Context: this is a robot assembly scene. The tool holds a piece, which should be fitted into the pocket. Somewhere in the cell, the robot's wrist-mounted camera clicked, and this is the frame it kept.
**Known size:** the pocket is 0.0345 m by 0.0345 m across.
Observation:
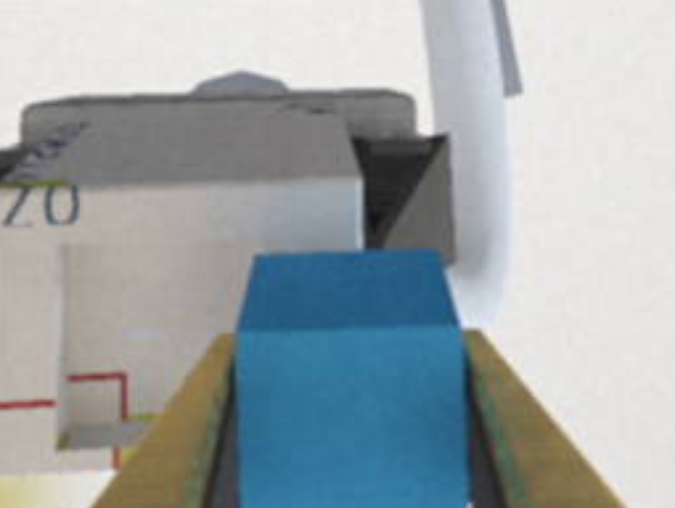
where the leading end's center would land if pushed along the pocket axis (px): (347, 333)
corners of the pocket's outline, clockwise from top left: (55, 245), (260, 236), (262, 439), (55, 451)
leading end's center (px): (349, 343)
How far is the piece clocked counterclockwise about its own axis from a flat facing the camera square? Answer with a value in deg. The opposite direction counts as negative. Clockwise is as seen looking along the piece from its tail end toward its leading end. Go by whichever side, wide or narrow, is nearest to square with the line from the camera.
1
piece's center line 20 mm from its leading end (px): (351, 425)
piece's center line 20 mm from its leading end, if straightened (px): (363, 425)
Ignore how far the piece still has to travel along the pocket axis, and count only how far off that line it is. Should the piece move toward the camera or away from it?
away
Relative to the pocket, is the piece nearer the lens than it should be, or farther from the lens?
Nearer
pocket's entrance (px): (159, 342)
